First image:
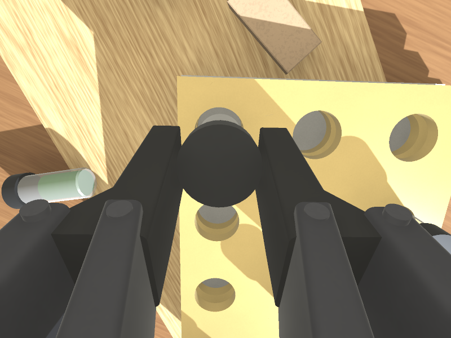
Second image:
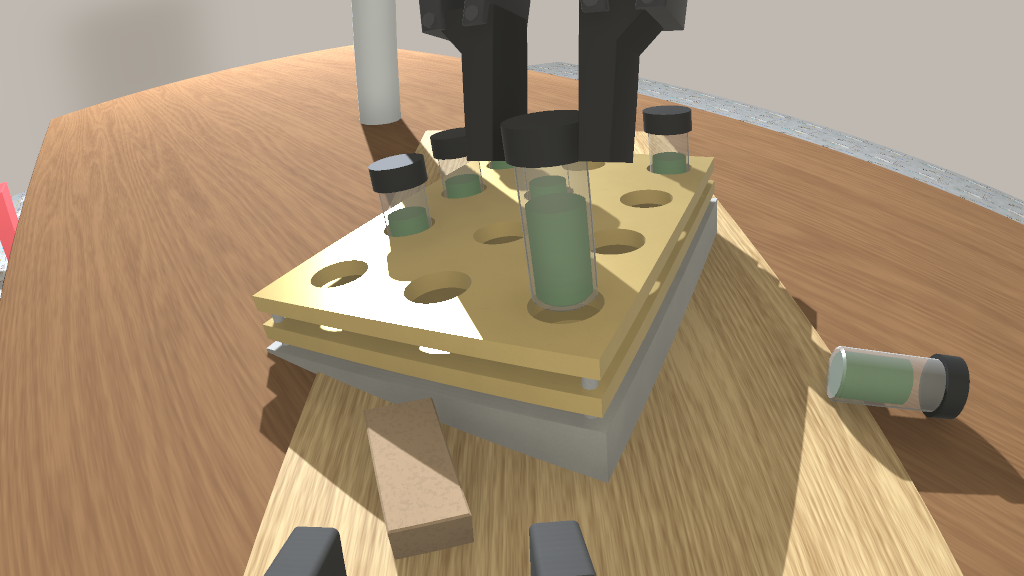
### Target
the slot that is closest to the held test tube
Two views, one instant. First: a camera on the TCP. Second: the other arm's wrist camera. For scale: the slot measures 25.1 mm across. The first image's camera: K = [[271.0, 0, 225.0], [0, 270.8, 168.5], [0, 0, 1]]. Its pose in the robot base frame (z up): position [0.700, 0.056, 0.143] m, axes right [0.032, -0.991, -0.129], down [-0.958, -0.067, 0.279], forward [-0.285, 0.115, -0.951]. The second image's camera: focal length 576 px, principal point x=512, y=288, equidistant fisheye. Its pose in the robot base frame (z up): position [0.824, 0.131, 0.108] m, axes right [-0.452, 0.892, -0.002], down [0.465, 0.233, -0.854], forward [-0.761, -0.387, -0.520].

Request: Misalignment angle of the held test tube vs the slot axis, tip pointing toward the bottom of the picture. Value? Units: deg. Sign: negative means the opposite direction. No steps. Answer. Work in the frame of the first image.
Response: 0
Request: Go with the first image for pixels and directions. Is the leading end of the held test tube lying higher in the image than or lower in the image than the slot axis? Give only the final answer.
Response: Lower
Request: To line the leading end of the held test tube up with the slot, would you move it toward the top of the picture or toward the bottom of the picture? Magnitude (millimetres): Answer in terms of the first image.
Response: 1.1 mm up
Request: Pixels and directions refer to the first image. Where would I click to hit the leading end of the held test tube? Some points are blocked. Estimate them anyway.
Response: x=220, y=135
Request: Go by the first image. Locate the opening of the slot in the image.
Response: x=219, y=132
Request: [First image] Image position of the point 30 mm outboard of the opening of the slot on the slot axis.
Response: x=218, y=144
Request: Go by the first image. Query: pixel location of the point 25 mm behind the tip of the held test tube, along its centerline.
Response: x=219, y=145
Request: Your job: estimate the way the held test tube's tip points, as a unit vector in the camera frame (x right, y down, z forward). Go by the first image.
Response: [-0.02, -0.29, 0.96]
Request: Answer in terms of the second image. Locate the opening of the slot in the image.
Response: x=565, y=303
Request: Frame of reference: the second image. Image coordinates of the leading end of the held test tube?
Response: x=565, y=296
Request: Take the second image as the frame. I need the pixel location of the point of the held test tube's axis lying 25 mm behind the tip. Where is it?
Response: x=557, y=223
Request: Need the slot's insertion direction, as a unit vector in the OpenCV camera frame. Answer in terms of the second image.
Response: [0.13, 0.88, 0.46]
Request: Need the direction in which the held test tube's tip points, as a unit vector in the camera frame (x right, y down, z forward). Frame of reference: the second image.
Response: [0.13, 0.88, 0.46]
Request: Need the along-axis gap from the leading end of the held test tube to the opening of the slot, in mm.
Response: 1.9
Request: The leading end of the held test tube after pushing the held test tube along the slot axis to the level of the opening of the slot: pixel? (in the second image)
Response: x=565, y=301
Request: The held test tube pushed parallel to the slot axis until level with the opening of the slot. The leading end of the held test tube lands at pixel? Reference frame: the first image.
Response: x=220, y=134
